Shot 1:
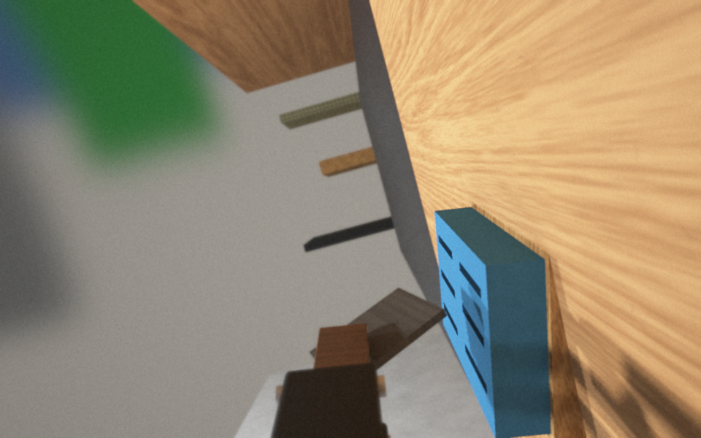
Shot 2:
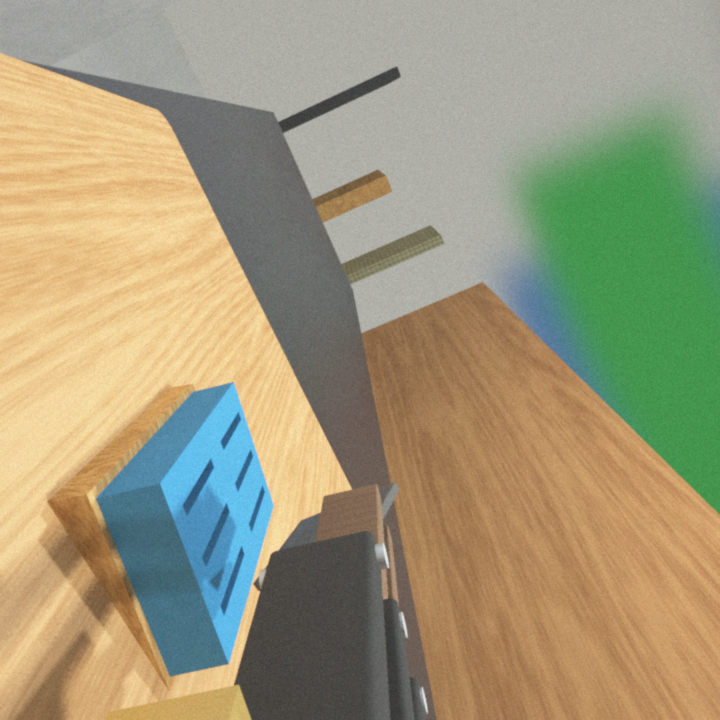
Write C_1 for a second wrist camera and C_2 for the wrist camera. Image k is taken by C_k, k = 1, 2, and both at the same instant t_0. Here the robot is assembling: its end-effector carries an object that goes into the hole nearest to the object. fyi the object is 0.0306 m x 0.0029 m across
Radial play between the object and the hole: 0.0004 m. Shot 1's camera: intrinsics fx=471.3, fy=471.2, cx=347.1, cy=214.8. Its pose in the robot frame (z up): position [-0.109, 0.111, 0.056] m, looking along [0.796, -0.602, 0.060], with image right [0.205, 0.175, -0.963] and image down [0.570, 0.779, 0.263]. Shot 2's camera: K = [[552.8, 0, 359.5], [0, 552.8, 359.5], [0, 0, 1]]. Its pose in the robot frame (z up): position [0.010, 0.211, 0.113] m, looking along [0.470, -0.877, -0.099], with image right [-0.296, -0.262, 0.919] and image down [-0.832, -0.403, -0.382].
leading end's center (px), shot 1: (421, 300)
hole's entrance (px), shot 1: (469, 278)
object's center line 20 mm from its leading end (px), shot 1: (377, 332)
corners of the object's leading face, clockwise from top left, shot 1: (398, 287), (444, 308), (447, 315), (401, 293)
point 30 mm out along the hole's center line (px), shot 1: (386, 287)
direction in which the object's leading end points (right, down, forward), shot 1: [0.81, -0.51, 0.29]
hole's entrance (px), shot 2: (233, 578)
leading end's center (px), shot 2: (280, 553)
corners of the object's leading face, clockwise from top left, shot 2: (300, 520), (305, 527), (258, 591), (252, 584)
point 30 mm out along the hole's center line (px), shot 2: (321, 558)
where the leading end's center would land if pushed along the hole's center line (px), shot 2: (227, 565)
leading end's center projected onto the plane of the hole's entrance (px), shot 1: (471, 295)

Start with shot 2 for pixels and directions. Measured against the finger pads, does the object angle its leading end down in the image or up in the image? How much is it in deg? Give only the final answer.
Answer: down, 20°

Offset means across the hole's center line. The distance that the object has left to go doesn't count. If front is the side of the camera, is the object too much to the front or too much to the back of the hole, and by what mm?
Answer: Too much to the front, 4.2 mm.

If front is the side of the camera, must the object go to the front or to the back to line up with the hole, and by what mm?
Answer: To the back, 4.2 mm.

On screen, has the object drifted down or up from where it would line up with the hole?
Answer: Up

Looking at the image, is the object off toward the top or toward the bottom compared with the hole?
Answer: It's off toward the top of the image.

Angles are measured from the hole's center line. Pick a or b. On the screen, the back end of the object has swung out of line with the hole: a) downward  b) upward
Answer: b

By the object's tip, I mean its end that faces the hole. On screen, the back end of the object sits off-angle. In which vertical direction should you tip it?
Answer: Down

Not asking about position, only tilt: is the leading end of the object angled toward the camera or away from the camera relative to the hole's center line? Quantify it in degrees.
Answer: away, 32°

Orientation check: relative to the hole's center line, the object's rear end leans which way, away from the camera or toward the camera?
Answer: toward

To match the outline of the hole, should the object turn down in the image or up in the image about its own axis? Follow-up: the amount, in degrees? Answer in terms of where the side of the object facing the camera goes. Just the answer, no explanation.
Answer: down, 2°

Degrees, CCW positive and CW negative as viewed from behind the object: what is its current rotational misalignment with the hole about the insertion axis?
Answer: -2°
